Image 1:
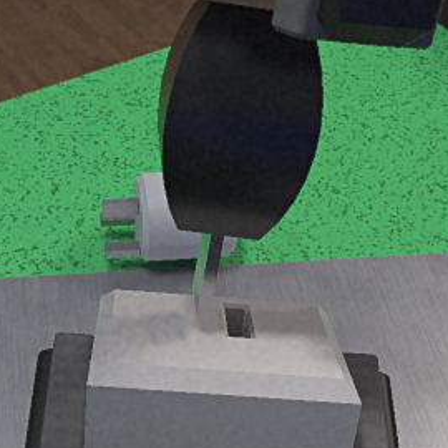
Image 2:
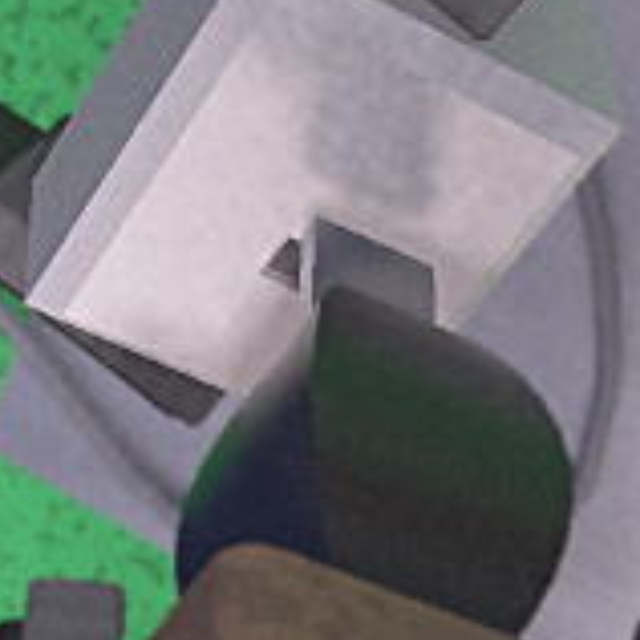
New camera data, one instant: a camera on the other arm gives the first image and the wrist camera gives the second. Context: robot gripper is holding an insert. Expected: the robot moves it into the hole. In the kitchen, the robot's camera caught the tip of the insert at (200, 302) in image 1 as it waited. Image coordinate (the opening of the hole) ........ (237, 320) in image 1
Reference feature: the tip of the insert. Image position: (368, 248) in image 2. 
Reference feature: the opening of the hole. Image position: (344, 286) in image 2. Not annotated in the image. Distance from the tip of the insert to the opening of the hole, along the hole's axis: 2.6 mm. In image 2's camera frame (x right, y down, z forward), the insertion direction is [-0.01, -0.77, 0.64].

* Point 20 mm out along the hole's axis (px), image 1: (257, 165)
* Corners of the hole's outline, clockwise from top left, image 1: (224, 304), (245, 305), (251, 336), (229, 335)
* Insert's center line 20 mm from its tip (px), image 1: (228, 144)
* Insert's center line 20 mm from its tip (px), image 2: (369, 476)
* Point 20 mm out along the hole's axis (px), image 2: (357, 496)
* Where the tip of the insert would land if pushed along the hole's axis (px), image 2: (366, 222)
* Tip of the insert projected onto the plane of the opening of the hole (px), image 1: (198, 321)

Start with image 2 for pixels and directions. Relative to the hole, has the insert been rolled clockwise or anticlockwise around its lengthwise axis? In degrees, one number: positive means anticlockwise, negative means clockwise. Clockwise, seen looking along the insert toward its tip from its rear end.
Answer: 2

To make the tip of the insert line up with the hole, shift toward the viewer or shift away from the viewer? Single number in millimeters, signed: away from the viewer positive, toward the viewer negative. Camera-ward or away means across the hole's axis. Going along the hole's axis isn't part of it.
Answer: 5.1

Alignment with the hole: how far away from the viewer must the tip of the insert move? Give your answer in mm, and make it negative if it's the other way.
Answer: 5.1

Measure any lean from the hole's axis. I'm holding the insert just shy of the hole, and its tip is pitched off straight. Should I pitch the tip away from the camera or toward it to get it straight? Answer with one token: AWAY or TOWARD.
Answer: AWAY

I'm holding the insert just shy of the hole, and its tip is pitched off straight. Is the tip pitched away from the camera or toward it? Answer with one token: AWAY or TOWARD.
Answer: TOWARD

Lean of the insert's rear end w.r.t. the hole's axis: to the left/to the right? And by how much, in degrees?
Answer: 3 deg left

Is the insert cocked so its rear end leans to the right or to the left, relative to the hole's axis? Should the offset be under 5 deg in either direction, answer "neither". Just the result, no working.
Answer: neither
